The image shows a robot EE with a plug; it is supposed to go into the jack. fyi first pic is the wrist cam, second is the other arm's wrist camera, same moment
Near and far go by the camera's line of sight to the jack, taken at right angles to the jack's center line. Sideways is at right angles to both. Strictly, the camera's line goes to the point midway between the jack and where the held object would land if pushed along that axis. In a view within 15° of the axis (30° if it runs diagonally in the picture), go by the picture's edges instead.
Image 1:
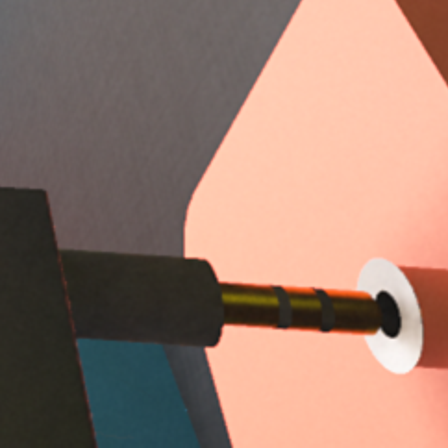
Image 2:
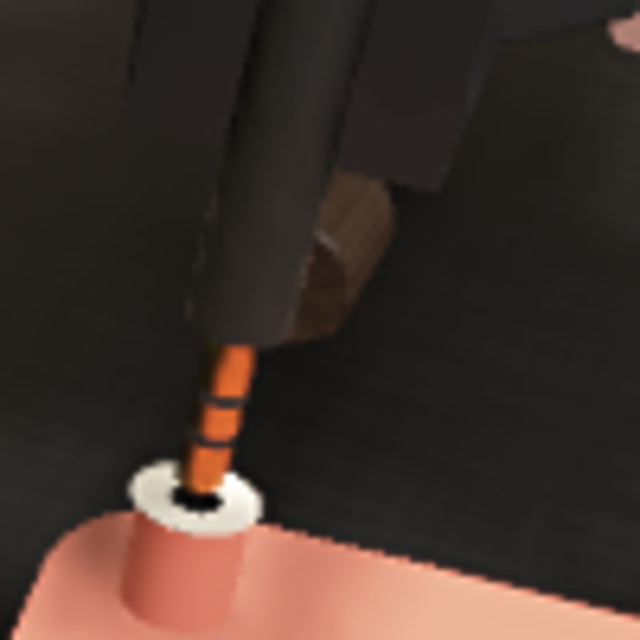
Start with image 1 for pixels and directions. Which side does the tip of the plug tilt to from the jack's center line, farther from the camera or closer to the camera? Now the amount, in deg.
2 deg closer
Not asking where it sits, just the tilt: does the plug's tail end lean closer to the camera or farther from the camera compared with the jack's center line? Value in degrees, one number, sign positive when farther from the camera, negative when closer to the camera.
2
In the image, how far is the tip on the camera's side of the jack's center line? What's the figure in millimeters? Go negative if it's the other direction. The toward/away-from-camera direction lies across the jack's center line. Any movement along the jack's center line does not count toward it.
0.1
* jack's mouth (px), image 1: (388, 314)
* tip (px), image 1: (374, 313)
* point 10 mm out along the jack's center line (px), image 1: (270, 306)
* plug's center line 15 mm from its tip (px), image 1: (195, 301)
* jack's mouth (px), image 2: (195, 498)
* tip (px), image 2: (197, 483)
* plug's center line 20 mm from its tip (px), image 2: (256, 248)
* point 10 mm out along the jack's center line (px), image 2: (219, 381)
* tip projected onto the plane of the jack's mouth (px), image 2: (194, 497)
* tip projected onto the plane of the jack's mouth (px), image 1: (388, 314)
